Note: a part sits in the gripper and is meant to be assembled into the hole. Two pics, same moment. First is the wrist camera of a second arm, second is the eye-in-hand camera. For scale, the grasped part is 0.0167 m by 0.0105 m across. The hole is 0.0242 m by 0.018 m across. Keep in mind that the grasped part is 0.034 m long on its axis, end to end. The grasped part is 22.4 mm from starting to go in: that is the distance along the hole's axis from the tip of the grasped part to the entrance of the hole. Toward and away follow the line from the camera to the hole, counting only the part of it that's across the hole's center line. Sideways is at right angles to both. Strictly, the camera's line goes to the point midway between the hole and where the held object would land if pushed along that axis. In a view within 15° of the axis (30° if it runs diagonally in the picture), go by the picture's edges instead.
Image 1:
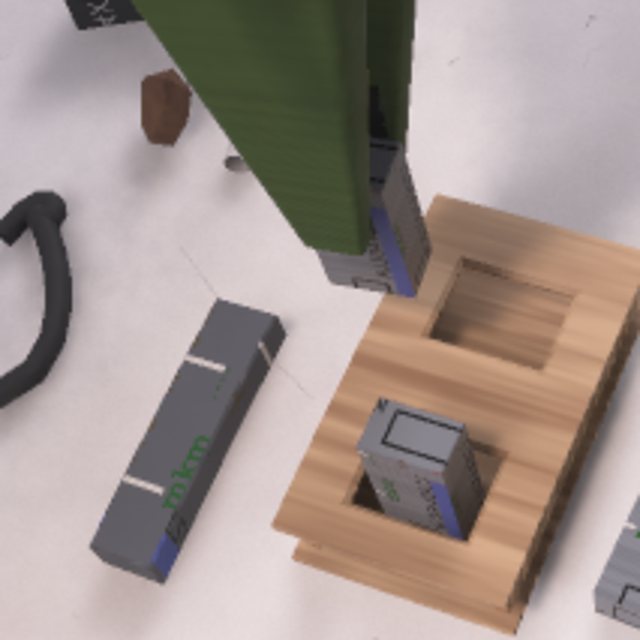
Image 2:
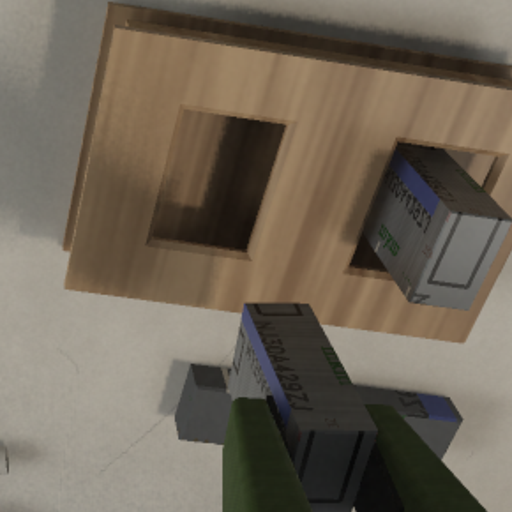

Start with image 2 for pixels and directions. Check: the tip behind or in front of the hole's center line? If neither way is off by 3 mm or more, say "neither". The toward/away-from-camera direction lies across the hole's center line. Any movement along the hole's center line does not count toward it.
behind
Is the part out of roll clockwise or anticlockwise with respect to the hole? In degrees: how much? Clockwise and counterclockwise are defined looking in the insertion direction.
7° anticlockwise
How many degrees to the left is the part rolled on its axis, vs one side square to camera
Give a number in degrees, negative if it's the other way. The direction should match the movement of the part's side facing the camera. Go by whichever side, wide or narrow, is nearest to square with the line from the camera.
-30
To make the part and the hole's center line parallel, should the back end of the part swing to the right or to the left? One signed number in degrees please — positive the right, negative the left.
-2
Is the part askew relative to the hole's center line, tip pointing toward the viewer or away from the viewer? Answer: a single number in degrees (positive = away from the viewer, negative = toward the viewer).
-1
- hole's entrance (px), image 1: [500, 313]
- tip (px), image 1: [381, 267]
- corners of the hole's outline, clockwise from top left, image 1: [462, 261], [574, 293], [541, 369], [426, 334]
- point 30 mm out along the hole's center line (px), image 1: [484, 226]
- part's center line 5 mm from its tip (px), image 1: [376, 253]
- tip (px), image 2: [266, 345]
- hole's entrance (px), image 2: [218, 186]
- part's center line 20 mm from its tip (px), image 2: [298, 417]
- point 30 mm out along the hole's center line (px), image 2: [250, 266]
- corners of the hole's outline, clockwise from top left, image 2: [185, 111], [289, 126], [248, 255], [152, 241]
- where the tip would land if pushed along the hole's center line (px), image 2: [242, 281]
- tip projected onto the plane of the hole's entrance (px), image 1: [401, 329]
